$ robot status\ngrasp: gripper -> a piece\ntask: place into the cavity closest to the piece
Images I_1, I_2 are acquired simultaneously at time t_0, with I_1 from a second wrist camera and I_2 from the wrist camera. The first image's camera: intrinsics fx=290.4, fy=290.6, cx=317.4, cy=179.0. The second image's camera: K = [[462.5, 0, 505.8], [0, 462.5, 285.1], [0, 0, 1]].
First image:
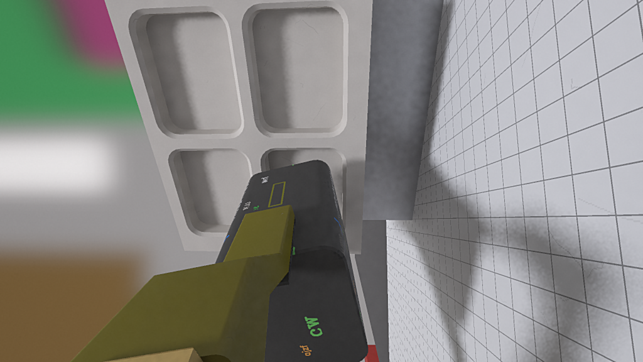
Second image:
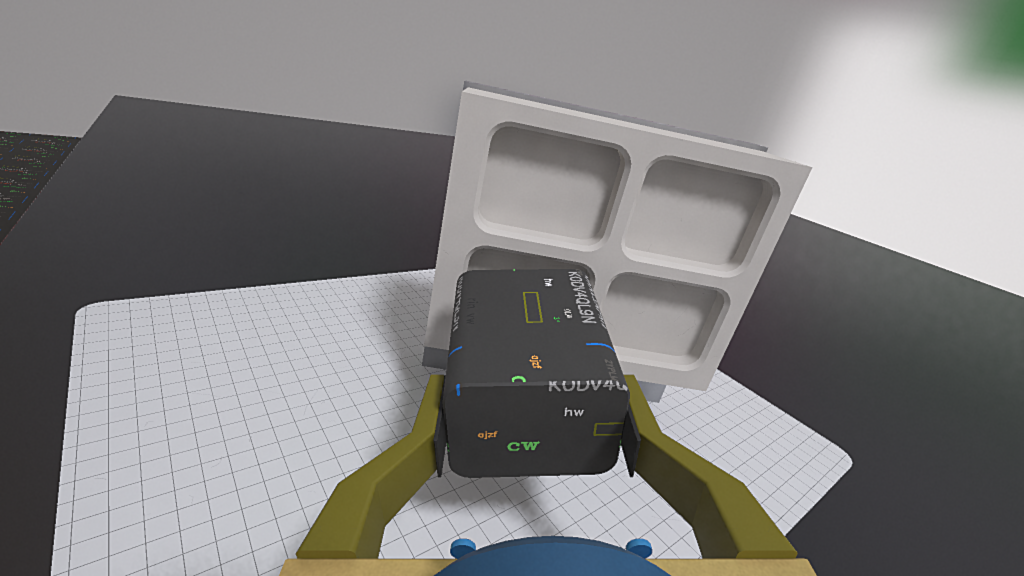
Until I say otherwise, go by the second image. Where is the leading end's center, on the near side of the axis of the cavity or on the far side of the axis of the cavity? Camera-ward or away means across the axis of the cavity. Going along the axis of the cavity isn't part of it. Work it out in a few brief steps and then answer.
The second image: leading end at (522, 311), cavity at (523, 300)
The first image: leading end at (299, 212), cavity at (305, 196)
Let g be the gap along the axis, d the offset away from the second image's camera, and s the offset to the right in the second image
s ≈ -1.1 mm
In the second image it looks 4.4 mm out along the axis: 0.46 g + 0.89 d = 4.4
In the first image it looks 8.6 mm out along the axis: 0.53 g - 0.43 d - 0.73 s = 8.6
Solving: g = 13.2 mm, d = -1.9 mm
Answer: Near side
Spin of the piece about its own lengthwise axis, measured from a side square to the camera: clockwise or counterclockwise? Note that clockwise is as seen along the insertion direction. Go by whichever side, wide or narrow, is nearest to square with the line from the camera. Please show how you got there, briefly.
Across its leading end, its midline runs from (459, 312) to (584, 310)
Square to the camera, that would run from (460, 317) to (584, 304)
So it's rolled about 6° clockwise
Answer: Clockwise
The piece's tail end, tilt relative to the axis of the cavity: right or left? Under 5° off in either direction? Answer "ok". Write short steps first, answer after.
Leading end at (522, 311)
50 mm back along its center line: (531, 394)
If it were straight, that would be at (529, 382)
The difference has a component of 0.7 px right
At about 2.97 px/mm, that's 0.7 / 2.97 = 0.2 mm
Its tail end leans asin(0.2 / 50) = 0° that way
Answer: ok
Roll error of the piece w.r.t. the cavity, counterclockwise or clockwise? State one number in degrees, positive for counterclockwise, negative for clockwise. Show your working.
Across its leading end, its midline runs from (459, 312) to (584, 310)
Matched to the cavity, that would run from (460, 301) to (581, 320)
So it's rolled about 11° counterclockwise
Answer: 11
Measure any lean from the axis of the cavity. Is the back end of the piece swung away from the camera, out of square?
Yes
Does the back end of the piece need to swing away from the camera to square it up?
No
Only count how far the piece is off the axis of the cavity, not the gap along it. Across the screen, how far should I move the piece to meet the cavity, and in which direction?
1.1 mm to the right
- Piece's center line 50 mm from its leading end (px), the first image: (297, 282)
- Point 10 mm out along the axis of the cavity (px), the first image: (303, 206)
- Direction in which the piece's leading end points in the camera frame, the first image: [-0.03, -0.43, 0.90]
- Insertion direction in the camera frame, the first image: [0.06, -0.47, 0.88]
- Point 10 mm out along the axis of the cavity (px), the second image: (524, 311)
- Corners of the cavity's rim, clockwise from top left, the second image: (471, 246), (595, 269), (570, 348), (456, 330)
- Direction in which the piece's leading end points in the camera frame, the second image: [-0.03, -0.52, 0.85]
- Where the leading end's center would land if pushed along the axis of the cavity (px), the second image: (521, 297)
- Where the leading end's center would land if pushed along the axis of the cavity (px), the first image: (302, 199)
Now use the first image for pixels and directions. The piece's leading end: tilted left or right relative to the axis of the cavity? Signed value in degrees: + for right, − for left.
-5
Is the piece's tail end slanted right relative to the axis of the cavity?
Yes
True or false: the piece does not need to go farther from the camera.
True
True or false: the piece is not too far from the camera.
False
